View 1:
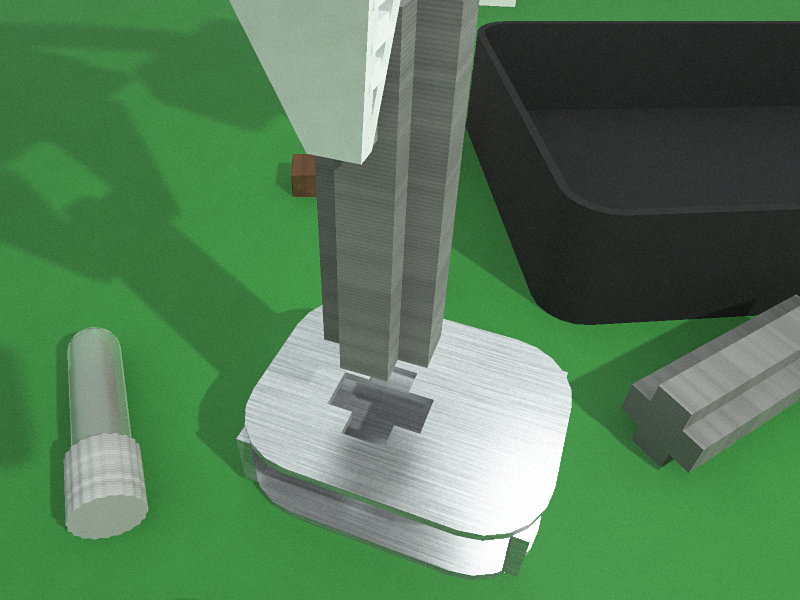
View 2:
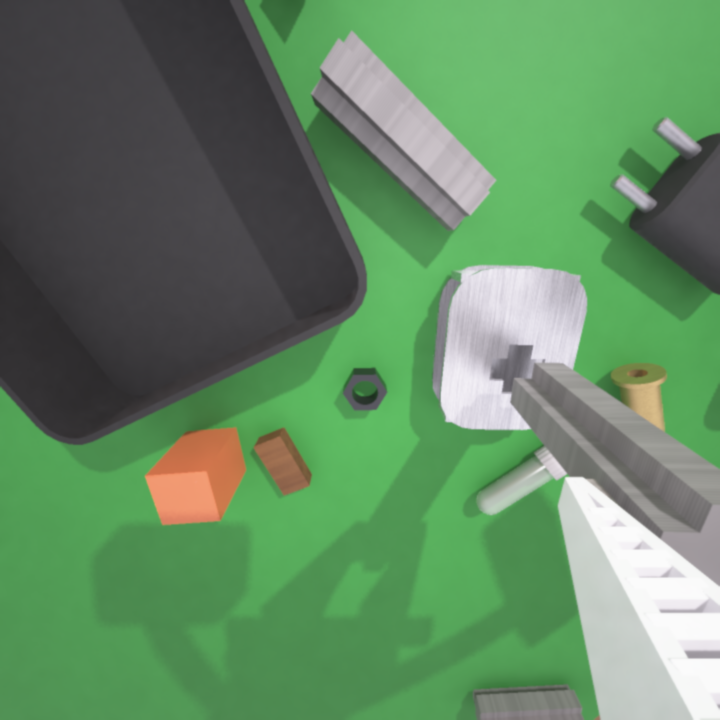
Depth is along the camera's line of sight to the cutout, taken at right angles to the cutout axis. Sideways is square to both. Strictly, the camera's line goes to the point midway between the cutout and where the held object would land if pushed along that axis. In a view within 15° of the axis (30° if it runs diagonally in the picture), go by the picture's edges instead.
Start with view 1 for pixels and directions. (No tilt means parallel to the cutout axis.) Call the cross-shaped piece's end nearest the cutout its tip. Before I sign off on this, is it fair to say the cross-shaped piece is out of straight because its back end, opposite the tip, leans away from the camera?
Yes
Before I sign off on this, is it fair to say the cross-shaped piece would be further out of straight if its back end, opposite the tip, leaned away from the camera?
Yes
